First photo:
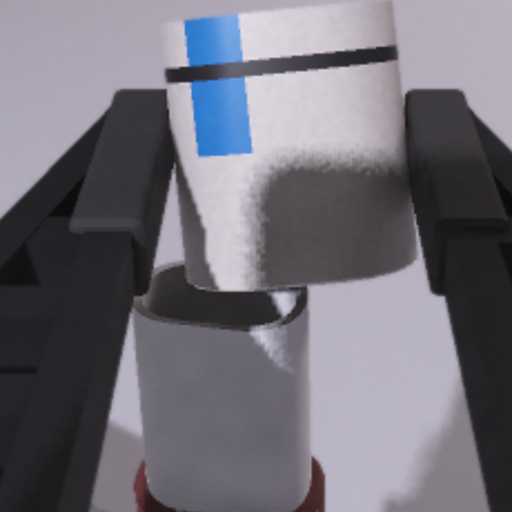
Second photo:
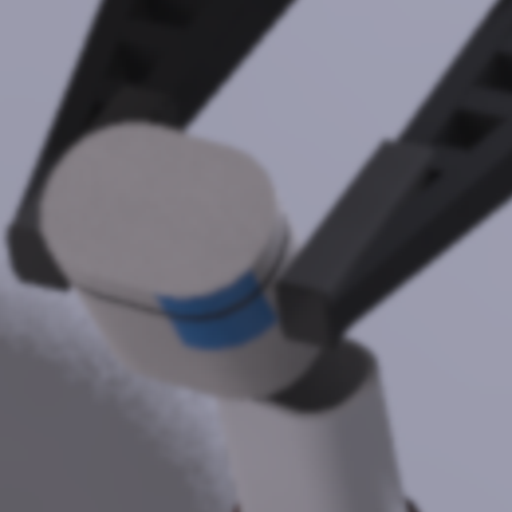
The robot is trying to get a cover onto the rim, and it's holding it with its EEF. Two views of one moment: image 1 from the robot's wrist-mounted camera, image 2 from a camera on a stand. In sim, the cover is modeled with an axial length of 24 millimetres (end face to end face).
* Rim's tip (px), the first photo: [219, 293]
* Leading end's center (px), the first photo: [302, 267]
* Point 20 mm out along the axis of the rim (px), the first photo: [209, 100]
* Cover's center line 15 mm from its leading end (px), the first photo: [286, 108]
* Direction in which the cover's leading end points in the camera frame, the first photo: [0.10, 0.99, 0.02]
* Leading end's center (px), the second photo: [217, 316]
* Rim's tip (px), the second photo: [293, 365]
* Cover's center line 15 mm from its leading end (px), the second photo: [181, 250]
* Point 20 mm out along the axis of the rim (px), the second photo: [262, 216]
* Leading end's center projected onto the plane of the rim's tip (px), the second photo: [223, 341]
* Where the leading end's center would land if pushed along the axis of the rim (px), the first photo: [302, 297]
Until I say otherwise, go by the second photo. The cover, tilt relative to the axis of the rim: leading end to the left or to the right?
Right
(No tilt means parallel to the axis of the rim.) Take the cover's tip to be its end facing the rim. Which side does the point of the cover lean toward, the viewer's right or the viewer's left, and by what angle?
The viewer's right, 7°
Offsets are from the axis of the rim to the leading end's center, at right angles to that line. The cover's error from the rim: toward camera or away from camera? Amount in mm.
Away from camera, 5.4 mm.
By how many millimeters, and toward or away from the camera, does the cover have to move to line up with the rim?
5.4 mm toward the camera.
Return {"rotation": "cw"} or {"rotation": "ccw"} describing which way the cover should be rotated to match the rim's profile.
{"rotation": "cw"}
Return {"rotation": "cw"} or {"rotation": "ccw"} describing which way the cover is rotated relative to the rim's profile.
{"rotation": "ccw"}
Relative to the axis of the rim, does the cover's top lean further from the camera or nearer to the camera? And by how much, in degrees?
Nearer, 19°
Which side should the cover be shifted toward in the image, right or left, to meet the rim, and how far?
Right, 5.9 mm
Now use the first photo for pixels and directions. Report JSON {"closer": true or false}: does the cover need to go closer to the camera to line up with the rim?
{"closer": false}
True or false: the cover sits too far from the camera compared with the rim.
False
